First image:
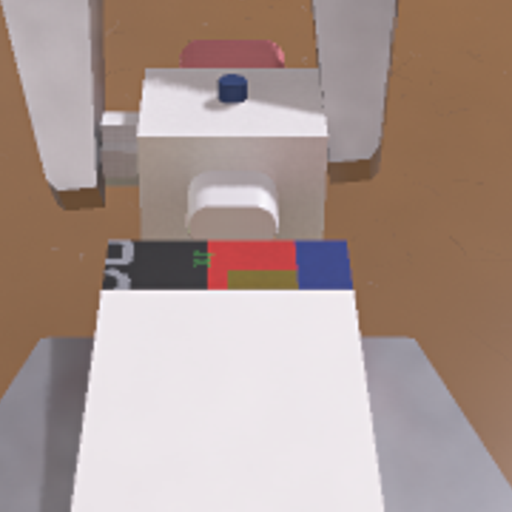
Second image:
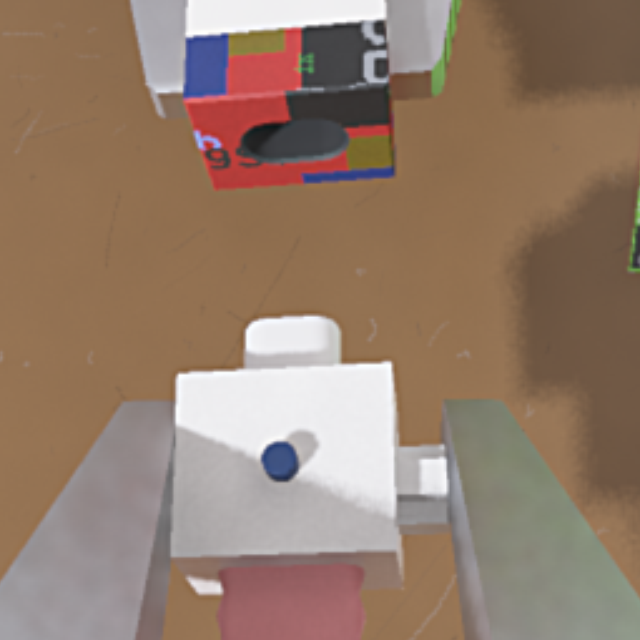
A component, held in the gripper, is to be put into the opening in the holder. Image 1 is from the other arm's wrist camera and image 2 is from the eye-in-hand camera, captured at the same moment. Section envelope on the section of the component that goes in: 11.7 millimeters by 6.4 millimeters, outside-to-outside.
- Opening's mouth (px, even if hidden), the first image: x=227, y=315
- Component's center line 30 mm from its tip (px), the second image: x=291, y=564

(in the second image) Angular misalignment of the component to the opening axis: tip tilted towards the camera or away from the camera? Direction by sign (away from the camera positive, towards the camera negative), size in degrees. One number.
0

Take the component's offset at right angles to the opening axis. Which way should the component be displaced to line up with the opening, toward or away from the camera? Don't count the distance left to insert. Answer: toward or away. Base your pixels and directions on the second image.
toward

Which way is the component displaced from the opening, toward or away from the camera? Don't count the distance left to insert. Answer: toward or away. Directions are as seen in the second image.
away
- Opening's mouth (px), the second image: x=294, y=142
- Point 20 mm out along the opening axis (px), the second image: x=294, y=277
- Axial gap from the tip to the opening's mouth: 25.3 mm
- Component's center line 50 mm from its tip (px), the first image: x=232, y=67
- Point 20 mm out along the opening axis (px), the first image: x=227, y=224
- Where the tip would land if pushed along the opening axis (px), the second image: x=293, y=158
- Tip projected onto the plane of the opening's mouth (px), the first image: x=233, y=341

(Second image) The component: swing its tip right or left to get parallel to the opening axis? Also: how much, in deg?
0°
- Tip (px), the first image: x=232, y=227

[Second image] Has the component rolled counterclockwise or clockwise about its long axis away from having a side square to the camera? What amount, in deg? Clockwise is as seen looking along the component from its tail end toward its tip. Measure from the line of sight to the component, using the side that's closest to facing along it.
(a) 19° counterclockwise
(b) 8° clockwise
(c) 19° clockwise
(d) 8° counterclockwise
d
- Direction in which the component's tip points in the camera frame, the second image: [0.01, -0.92, 0.39]

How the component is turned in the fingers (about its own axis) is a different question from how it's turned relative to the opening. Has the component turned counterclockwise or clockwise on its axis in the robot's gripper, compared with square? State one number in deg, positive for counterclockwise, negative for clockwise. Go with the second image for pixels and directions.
7
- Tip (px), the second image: x=292, y=329

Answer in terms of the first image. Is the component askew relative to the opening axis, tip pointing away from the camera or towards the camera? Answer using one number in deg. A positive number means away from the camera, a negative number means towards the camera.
0
